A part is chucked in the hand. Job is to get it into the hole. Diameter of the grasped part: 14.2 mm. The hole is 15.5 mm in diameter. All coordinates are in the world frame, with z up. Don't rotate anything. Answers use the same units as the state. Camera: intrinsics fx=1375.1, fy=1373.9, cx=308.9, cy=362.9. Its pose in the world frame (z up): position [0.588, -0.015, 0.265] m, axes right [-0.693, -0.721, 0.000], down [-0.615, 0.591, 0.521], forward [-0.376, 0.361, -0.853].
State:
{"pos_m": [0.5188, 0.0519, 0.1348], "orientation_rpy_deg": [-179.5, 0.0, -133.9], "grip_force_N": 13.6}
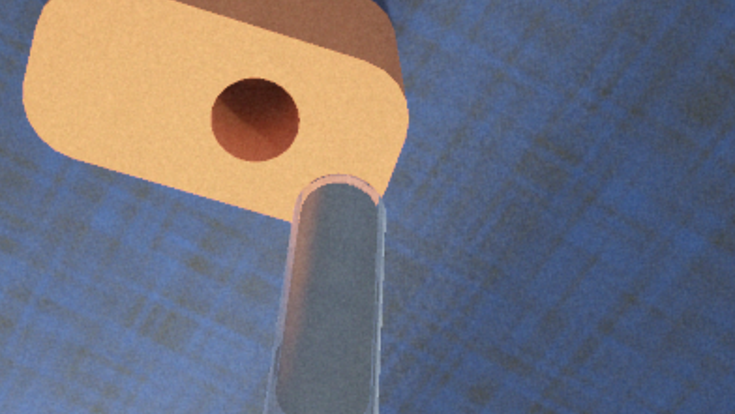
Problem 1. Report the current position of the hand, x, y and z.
[0.5188, 0.0519, 0.1348]

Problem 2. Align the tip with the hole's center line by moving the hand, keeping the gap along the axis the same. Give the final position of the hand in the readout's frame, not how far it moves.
[0.5304, 0.0604, 0.1348]

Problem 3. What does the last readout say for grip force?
13.6 N

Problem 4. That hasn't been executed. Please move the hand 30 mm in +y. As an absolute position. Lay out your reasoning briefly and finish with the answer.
Now at [0.5188, 0.0519, 0.1348]
Move by [0.0000, 0.0300, 0.0000]
x: 0.5188 + 0.0000 = 0.5188
y: 0.0519 + 0.0300 = 0.0819
z: 0.1348 + 0.0000 = 0.1348
=> [0.5188, 0.0819, 0.1348]
